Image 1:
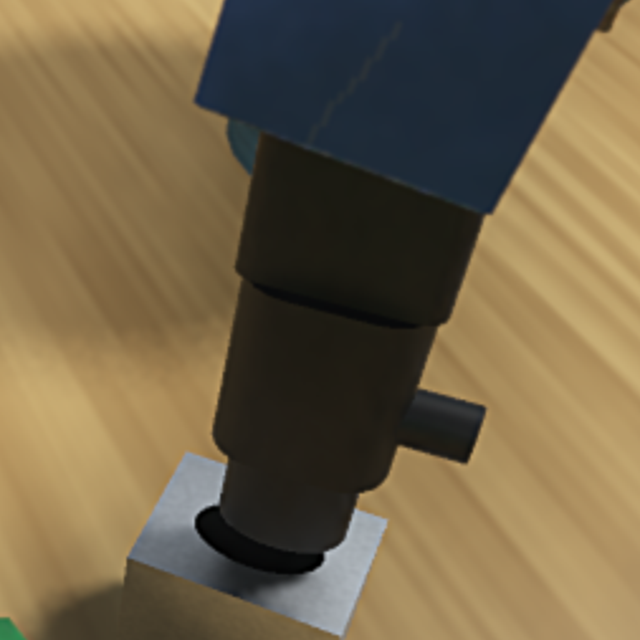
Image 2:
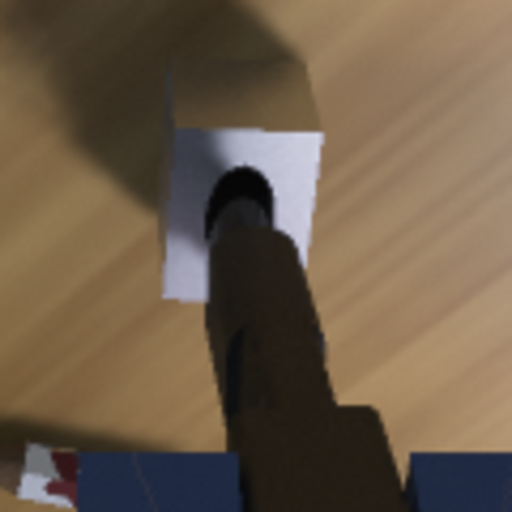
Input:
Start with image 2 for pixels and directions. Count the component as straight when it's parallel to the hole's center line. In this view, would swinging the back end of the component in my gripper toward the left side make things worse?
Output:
No
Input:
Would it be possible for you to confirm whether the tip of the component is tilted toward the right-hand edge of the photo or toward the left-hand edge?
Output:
It is tilted toward the left-hand edge.
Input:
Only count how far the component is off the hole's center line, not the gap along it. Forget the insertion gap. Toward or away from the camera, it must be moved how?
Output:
Toward the camera
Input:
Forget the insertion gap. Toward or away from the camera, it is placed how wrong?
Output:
Too far away from the camera
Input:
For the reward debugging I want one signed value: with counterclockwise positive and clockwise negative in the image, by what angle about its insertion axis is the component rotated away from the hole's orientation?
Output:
2.7°
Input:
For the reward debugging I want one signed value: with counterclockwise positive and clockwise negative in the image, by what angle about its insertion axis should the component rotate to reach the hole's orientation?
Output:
-2.7°
